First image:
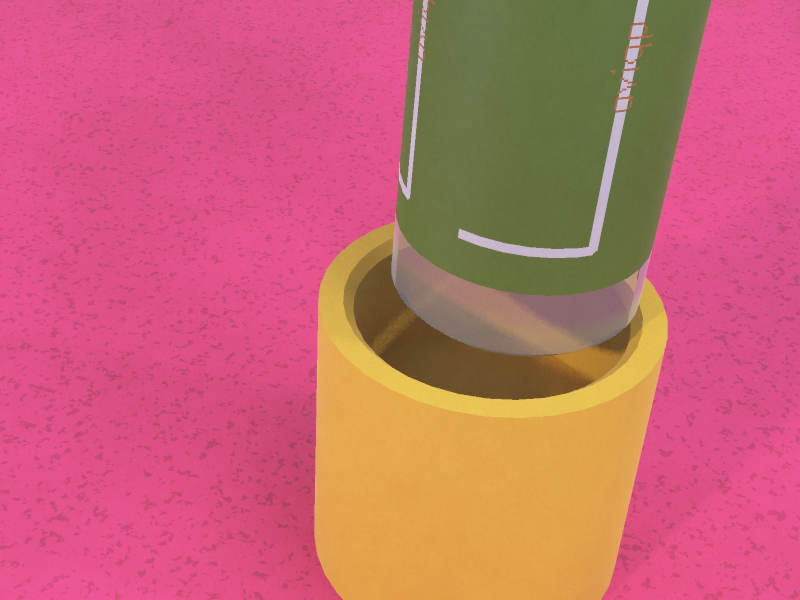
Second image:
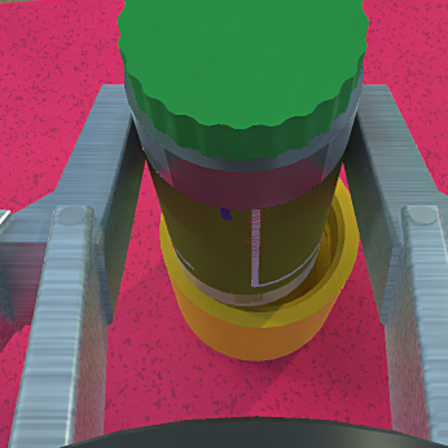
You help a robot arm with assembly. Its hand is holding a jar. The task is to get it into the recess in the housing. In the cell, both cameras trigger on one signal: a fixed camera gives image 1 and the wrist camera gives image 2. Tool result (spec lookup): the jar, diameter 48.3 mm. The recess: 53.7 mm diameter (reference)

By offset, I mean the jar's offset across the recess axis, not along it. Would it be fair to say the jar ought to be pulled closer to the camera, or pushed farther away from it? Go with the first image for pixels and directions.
pulled
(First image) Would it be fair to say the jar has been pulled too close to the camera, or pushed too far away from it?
pushed
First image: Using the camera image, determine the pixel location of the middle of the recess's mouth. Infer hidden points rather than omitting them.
[492, 302]
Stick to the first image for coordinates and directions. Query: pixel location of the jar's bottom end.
[514, 284]
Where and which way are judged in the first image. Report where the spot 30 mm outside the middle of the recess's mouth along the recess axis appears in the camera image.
[509, 166]
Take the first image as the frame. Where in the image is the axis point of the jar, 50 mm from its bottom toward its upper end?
[551, 46]
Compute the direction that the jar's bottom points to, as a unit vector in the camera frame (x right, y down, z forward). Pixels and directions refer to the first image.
[-0.07, 0.80, 0.59]
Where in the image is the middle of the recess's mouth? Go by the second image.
[259, 226]
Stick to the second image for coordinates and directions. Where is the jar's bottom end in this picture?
[246, 235]
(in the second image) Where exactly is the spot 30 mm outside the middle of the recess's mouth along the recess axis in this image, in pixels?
[262, 191]
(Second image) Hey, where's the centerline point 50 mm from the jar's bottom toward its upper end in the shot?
[245, 169]
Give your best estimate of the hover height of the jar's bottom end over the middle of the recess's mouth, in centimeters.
0.17 cm
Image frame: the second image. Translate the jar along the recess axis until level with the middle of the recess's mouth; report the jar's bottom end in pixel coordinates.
[246, 236]
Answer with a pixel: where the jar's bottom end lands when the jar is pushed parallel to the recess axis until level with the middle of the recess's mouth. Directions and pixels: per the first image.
[513, 291]
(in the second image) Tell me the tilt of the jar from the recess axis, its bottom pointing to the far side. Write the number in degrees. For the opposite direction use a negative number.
-0.8
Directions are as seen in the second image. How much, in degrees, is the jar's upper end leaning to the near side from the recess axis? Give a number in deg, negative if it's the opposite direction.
-0.8
